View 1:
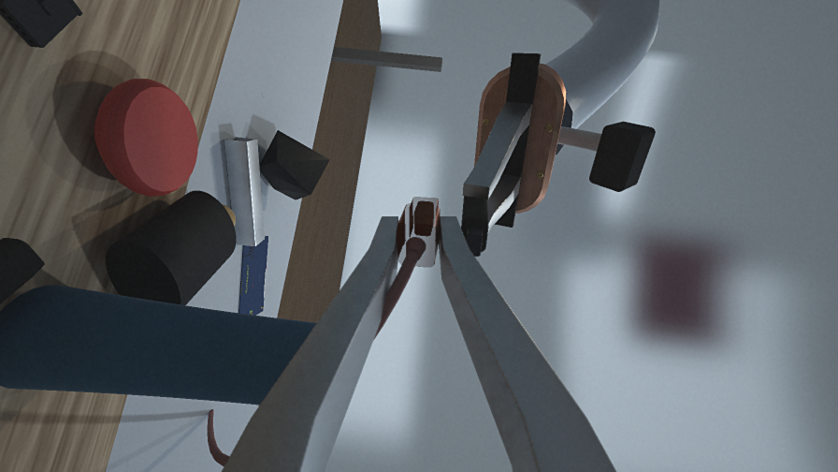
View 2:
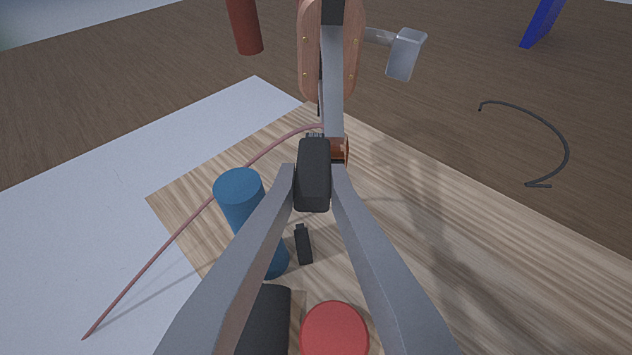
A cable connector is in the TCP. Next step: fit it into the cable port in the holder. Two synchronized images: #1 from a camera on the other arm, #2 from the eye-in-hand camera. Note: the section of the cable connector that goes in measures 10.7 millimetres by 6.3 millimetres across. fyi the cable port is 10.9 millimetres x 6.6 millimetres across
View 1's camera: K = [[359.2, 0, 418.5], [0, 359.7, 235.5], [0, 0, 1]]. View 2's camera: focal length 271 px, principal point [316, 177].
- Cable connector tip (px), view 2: [315, 137]
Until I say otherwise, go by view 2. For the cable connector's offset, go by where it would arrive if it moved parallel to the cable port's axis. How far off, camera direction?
20.9 mm too close to the camera.
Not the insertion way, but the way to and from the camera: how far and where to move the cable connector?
20.9 mm farther from the camera
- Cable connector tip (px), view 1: [473, 245]
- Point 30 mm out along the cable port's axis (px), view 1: [434, 184]
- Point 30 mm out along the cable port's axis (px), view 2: [338, 199]
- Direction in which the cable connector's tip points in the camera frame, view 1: [-0.14, 0.48, -0.87]
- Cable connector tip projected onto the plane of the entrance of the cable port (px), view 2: [315, 136]
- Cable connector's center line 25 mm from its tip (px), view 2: [313, 166]
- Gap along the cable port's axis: 1.0 mm
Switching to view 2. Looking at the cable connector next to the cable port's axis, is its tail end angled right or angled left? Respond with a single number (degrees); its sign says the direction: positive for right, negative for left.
-1
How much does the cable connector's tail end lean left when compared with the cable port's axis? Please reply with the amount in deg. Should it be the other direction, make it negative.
1
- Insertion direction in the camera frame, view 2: [0.00, -0.69, 0.72]
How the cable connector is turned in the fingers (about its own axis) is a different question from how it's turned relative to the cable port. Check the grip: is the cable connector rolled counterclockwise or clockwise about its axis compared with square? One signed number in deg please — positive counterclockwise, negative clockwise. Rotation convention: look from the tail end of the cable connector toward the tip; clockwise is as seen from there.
0
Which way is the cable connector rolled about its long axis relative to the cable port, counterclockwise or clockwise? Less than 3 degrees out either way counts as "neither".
neither
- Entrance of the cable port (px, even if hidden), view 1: [425, 213]
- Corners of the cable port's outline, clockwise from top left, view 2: [327, 158], [345, 159], [344, 167], [326, 166]
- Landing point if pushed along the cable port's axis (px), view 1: [473, 246]
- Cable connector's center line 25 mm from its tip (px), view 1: [474, 218]
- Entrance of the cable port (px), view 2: [335, 163]
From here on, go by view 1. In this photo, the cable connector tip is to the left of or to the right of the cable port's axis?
Right
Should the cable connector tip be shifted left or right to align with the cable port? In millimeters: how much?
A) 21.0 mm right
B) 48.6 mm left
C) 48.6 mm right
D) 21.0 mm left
D
